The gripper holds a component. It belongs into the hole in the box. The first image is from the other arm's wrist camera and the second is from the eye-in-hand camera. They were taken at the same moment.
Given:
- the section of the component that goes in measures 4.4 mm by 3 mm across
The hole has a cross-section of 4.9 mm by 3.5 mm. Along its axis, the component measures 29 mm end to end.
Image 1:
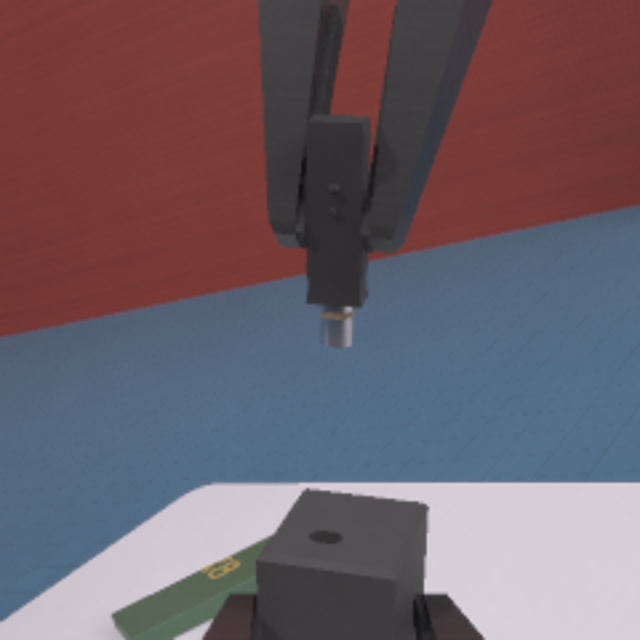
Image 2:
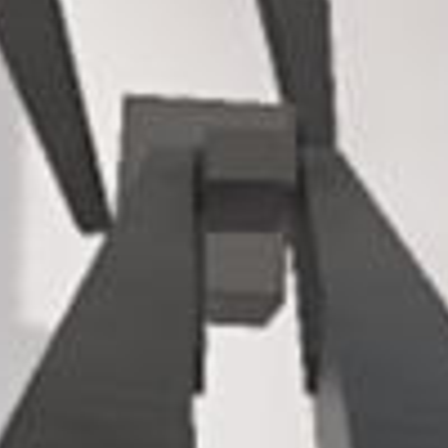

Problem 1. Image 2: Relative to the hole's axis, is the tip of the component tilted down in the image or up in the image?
Down

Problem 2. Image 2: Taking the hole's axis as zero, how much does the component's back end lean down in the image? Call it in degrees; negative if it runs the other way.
-3

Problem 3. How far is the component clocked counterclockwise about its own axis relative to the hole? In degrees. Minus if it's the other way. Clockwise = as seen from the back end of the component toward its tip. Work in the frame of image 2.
3

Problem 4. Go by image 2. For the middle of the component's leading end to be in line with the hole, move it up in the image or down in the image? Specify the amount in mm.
10 mm up

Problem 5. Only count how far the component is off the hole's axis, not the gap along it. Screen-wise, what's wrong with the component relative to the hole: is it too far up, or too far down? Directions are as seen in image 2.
It's too far down on the screen.
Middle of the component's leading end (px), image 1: (336, 343)
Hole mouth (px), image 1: (325, 537)
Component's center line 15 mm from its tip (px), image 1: (337, 232)
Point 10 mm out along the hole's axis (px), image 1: (326, 473)
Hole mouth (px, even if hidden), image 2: (223, 162)
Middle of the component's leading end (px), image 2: (239, 221)
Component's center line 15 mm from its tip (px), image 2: (245, 188)
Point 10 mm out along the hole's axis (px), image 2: (226, 146)
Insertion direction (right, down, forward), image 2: [-0.04, 0.16, 0.99]
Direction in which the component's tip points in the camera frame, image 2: [-0.03, 0.22, 0.98]
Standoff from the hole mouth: 25 mm
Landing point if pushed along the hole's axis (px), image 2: (229, 251)
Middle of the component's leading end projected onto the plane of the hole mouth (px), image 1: (335, 505)
